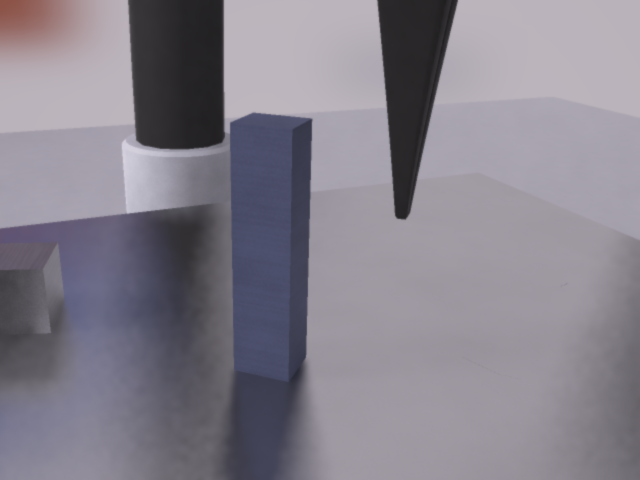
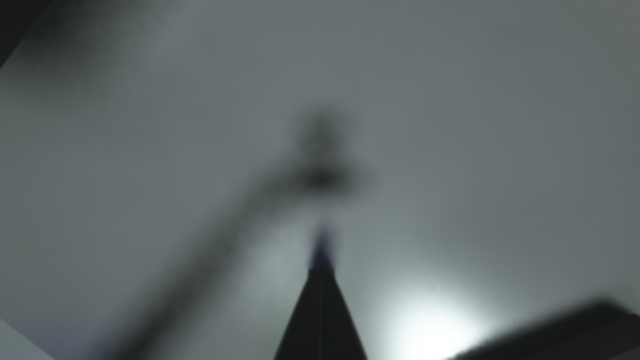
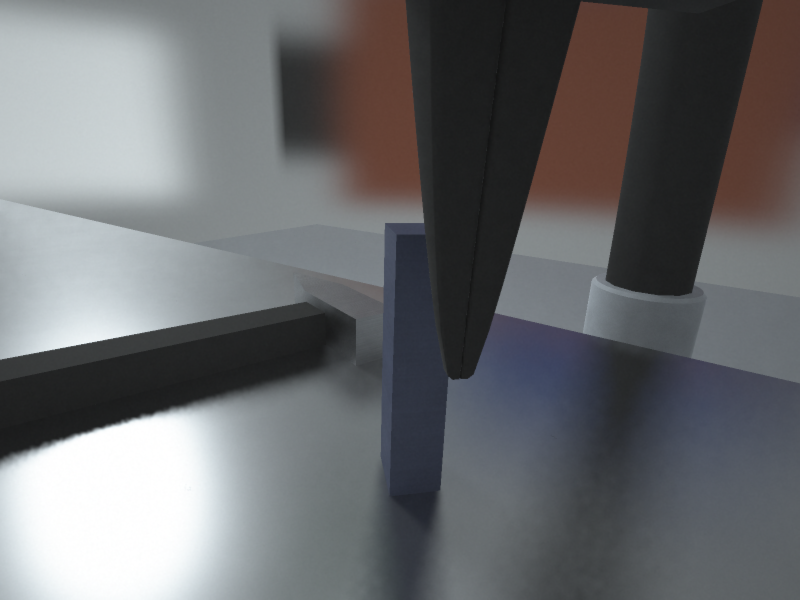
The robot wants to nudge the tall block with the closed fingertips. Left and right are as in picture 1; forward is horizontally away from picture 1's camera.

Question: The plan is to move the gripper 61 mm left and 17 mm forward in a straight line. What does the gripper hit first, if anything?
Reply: The tall block
